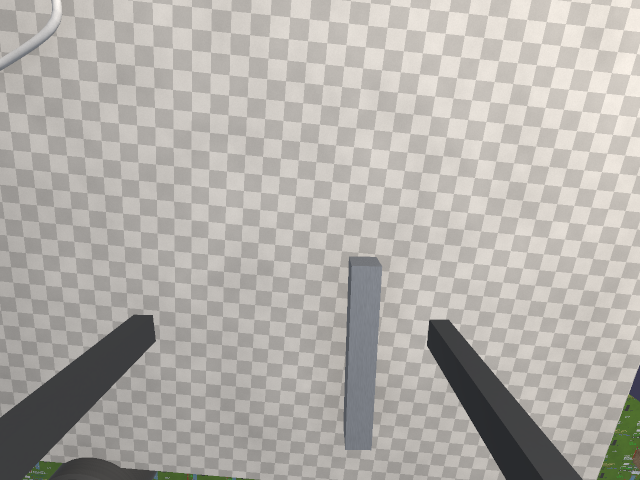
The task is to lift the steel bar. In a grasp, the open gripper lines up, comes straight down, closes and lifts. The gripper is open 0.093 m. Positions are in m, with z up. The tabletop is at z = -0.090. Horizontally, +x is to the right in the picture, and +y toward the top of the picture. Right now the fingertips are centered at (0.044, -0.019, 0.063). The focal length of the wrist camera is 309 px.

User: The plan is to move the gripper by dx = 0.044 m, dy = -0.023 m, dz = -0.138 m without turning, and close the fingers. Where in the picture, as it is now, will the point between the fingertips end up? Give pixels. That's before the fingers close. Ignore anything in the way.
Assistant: (364, 268)

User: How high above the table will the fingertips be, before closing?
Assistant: 0.015 m

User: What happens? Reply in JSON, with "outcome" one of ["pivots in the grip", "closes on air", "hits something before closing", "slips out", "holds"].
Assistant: {"outcome": "pivots in the grip"}
